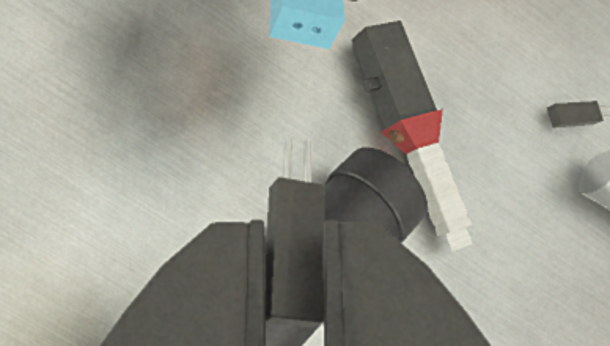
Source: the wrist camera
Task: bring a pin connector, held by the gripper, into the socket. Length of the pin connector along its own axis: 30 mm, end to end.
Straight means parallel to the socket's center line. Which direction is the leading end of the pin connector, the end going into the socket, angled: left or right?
right

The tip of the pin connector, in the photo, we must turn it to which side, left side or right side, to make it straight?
left

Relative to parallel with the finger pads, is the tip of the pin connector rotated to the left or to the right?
Right

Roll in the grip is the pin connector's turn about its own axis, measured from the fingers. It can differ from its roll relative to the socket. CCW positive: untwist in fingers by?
+20°

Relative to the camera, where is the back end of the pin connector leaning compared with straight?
Away from the camera

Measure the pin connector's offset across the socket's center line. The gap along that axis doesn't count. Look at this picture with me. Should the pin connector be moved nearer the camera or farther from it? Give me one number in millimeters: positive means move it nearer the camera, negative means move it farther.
+4.6 mm

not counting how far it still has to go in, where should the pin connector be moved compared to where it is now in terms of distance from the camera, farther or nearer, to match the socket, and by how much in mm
nearer, 4.6 mm

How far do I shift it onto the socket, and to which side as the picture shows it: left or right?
1.8 mm to the right

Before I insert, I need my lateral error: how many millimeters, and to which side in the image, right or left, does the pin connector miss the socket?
1.8 mm, left

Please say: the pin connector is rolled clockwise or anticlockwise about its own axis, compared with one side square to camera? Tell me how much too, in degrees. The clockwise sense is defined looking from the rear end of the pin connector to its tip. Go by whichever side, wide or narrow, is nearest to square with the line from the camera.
Clockwise, 19°
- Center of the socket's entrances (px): [306, 28]
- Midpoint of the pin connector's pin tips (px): [298, 140]
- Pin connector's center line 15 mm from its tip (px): [295, 226]
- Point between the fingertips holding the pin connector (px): [294, 237]
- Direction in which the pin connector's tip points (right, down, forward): [0.04, -0.87, 0.50]
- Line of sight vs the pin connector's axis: 63°
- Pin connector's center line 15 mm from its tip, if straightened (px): [298, 221]
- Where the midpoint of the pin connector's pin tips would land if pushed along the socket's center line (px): [297, 45]
